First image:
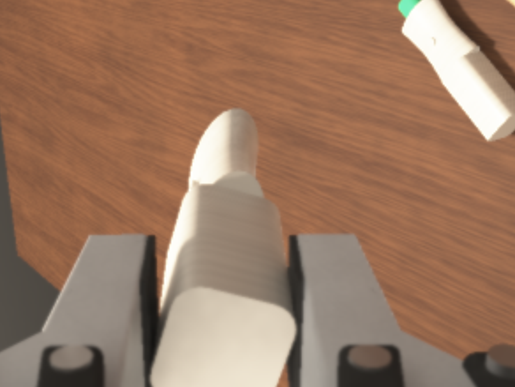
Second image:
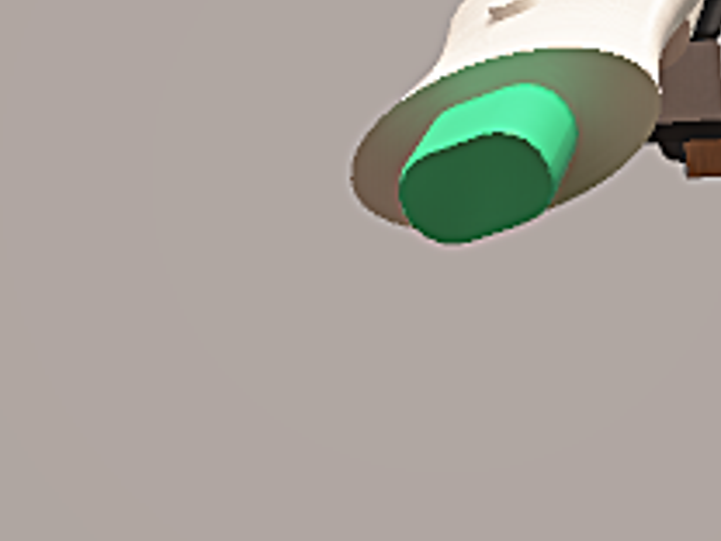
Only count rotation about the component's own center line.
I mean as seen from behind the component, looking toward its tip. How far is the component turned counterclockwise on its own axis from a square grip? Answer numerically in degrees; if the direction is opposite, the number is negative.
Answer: -16
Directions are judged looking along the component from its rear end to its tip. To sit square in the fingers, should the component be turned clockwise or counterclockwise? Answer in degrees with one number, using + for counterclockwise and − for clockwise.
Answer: 16
